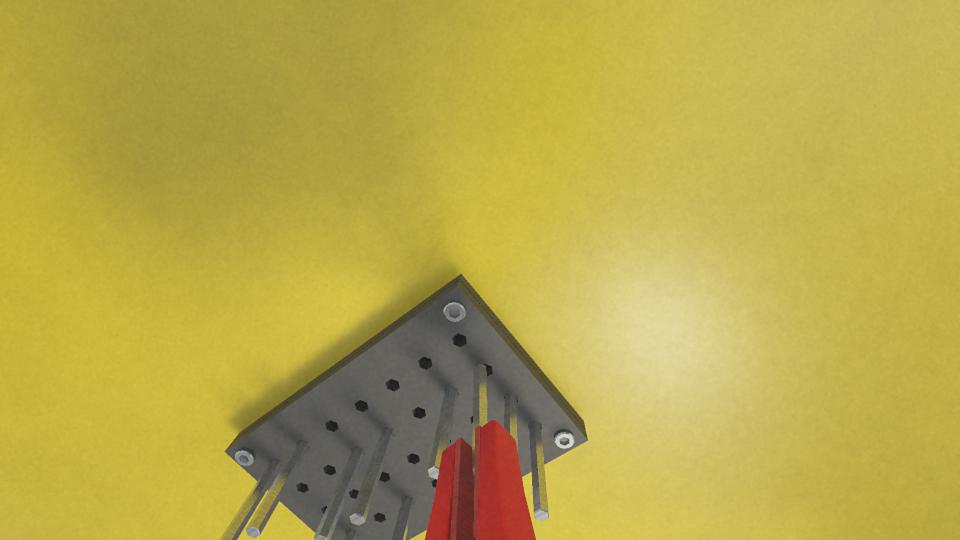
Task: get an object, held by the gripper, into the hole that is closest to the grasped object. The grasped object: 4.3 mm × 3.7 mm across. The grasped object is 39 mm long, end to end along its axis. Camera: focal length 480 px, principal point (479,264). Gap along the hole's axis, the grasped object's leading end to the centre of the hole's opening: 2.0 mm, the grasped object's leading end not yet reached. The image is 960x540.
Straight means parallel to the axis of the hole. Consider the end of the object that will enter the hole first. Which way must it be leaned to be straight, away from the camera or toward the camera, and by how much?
Away from the camera, 2.7°
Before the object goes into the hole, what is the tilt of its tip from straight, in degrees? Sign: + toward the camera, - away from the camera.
+2.7°
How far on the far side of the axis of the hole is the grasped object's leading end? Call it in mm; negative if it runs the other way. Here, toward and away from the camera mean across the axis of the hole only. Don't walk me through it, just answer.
-1.6
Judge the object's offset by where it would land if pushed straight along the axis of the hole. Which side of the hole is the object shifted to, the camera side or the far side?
The camera side, 1.6 mm.
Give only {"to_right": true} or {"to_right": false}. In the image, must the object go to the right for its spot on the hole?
{"to_right": true}
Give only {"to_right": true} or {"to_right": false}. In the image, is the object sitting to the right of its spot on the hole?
{"to_right": false}
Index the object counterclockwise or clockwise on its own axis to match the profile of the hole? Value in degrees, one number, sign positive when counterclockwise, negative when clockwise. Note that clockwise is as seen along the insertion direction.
0.0
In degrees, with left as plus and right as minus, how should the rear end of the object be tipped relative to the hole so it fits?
+3.7°
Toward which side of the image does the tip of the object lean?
Left
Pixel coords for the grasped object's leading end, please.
(480,369)
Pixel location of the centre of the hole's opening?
(485,370)
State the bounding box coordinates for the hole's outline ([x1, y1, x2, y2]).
[478, 364, 492, 376]
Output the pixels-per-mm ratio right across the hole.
3.3
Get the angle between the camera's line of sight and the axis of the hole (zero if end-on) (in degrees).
32.6
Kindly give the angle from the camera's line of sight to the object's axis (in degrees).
35.3
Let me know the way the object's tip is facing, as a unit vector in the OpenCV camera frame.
[0.00, -0.39, 0.92]
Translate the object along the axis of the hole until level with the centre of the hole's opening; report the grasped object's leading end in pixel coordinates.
(480,365)
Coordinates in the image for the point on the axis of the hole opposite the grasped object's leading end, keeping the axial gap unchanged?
(485,374)
